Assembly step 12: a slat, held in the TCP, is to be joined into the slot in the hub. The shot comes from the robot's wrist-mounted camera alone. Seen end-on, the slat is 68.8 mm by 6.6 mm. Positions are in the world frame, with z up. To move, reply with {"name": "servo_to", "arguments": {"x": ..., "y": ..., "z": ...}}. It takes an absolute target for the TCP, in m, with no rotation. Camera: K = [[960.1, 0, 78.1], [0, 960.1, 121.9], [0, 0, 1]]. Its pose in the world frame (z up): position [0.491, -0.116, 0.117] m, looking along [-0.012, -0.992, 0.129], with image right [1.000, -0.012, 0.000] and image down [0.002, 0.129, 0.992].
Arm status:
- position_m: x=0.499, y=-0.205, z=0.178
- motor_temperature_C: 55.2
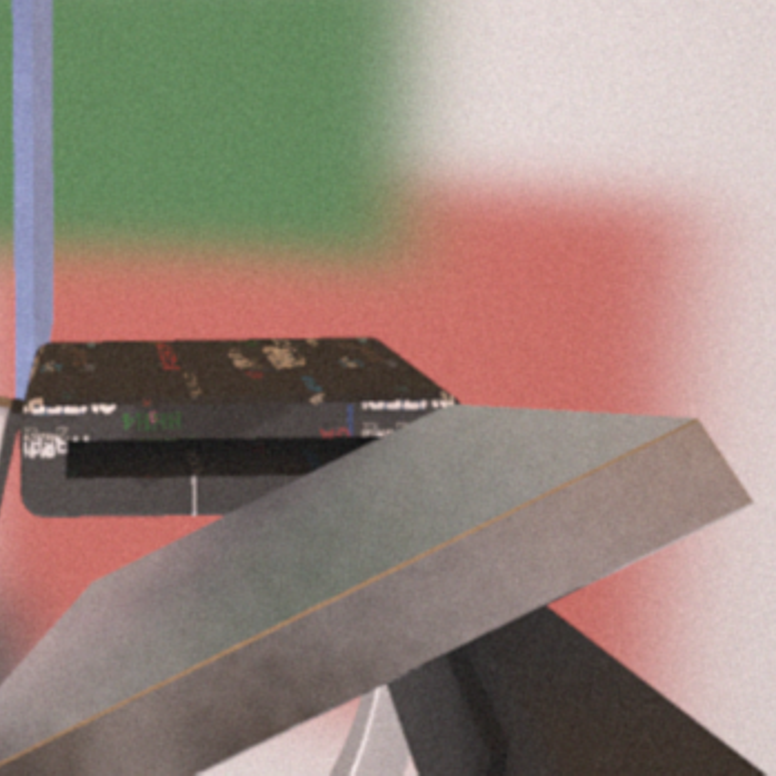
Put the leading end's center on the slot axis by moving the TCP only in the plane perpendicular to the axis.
{"name": "servo_to", "arguments": {"x": 0.497, "y": -0.206, "z": 0.174}}
